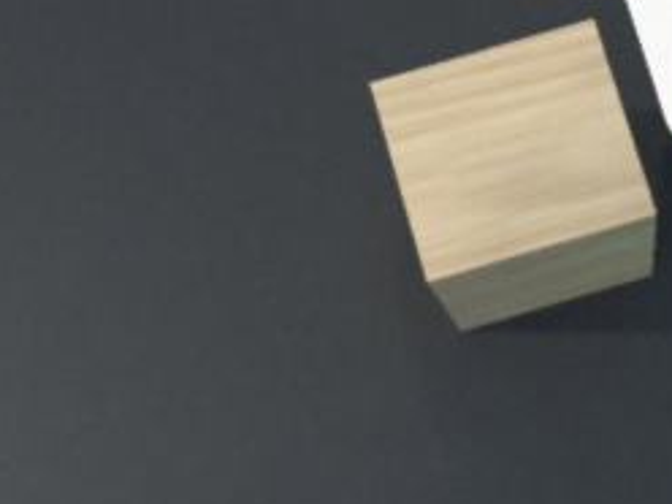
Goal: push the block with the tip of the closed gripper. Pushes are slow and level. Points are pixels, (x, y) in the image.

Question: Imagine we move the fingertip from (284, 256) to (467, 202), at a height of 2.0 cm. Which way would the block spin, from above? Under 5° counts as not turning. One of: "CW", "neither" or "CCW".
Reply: neither
